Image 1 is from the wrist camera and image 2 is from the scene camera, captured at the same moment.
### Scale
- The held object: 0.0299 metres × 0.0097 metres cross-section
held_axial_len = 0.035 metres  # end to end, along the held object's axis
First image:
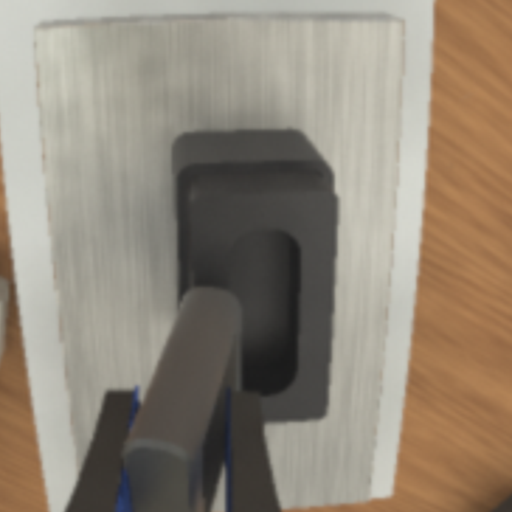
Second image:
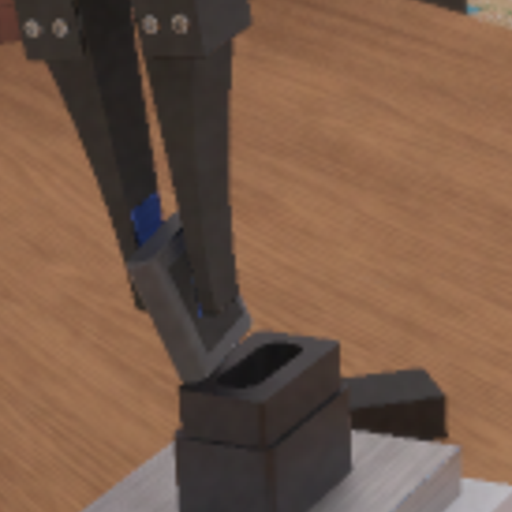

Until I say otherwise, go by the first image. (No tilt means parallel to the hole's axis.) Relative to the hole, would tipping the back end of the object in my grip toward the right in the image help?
Yes
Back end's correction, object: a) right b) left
a
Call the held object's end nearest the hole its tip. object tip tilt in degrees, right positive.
18
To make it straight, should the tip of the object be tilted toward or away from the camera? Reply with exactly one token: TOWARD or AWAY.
AWAY
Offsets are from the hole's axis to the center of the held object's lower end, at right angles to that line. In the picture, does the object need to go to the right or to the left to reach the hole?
It needs to go to the right.
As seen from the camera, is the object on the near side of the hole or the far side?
far
